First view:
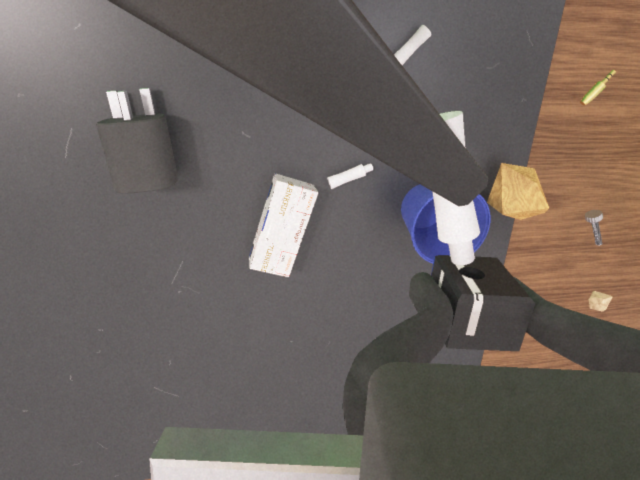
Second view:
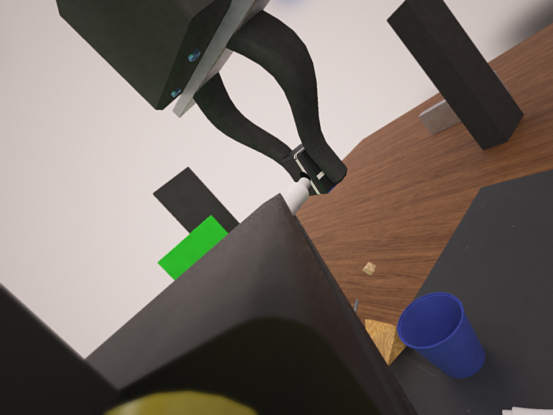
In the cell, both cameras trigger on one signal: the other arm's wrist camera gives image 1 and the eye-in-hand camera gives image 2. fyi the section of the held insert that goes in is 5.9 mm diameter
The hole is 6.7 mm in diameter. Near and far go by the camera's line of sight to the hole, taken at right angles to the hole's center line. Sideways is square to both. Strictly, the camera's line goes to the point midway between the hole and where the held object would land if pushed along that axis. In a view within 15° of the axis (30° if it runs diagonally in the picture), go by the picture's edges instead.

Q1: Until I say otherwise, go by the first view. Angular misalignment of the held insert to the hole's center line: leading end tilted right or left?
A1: right
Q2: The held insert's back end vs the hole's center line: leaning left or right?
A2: left
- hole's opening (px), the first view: x=471, y=272
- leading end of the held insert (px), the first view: x=463, y=259
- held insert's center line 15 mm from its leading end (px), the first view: x=454, y=208
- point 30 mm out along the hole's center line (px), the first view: x=498, y=162
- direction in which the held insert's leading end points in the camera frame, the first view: [0.28, 0.88, 0.38]
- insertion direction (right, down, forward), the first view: [-0.05, 0.90, 0.43]
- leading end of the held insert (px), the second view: x=305, y=182
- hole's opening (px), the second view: x=305, y=177
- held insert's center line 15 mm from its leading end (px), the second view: x=291, y=201
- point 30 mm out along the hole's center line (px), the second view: x=261, y=216
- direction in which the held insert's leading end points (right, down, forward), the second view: [0.46, -0.60, 0.65]
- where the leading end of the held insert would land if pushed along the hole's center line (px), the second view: x=309, y=178
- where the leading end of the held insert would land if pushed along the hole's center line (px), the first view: x=460, y=270
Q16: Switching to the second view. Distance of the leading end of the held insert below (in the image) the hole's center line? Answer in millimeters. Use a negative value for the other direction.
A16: +1.8
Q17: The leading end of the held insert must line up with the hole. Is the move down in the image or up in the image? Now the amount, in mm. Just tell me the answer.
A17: up, 1.8 mm
